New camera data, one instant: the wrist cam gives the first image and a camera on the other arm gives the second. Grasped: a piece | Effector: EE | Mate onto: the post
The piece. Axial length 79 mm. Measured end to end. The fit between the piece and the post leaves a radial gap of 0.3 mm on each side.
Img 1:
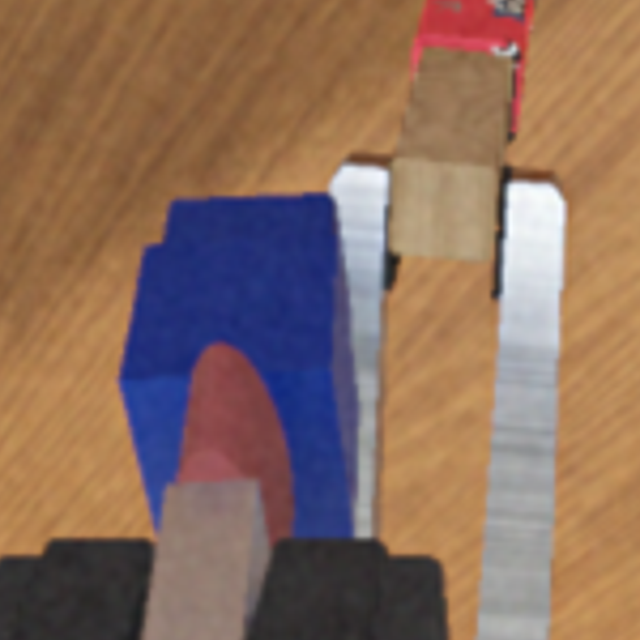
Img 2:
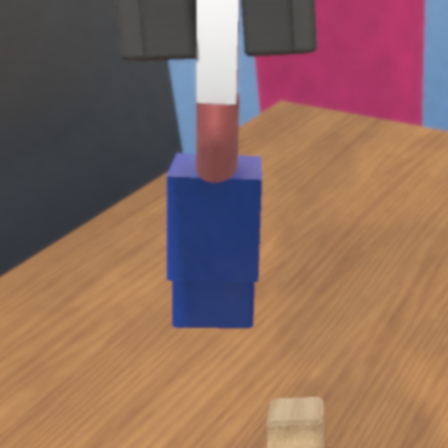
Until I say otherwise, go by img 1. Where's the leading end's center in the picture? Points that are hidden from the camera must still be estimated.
[263, 265]
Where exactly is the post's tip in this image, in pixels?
[441, 214]
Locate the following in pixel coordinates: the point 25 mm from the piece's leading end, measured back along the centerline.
[248, 411]
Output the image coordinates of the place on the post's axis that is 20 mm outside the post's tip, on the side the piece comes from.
[425, 296]
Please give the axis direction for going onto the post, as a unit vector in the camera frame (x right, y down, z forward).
[0.00, -0.61, 0.79]
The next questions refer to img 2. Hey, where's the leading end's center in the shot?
[214, 311]
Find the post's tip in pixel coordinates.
[295, 408]
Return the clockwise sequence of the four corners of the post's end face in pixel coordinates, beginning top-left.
[273, 398], [319, 396], [318, 419], [269, 421]
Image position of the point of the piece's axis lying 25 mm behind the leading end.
[216, 203]
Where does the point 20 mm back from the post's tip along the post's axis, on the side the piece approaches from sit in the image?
[290, 323]
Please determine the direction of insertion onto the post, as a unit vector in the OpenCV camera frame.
[0.04, 0.98, 0.20]
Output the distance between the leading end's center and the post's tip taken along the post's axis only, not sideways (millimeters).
22.4
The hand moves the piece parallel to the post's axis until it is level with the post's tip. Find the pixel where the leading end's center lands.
[221, 405]
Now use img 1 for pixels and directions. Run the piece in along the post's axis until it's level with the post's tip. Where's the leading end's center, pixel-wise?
[296, 175]
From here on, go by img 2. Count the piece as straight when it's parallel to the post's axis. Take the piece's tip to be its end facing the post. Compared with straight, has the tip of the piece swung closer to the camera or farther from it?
farther
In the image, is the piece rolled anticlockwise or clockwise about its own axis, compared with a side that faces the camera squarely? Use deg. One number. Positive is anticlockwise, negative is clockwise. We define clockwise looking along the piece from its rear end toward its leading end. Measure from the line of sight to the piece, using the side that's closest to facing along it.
-2
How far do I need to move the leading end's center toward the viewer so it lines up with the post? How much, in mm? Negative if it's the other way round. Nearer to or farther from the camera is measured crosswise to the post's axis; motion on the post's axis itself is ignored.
5.3
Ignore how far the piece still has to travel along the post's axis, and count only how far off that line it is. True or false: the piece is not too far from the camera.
False
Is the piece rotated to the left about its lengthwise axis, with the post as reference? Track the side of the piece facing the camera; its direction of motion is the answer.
No
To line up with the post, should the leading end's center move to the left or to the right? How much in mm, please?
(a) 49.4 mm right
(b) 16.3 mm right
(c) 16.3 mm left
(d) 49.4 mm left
b
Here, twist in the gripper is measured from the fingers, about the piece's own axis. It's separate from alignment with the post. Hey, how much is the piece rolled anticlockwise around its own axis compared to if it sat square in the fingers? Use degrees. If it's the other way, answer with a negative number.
0
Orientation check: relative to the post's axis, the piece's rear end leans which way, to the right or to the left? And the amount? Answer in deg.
5° right
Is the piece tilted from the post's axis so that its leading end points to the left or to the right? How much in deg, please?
5° left
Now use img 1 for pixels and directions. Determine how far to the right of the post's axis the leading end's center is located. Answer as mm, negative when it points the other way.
-17.2
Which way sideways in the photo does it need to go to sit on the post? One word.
right
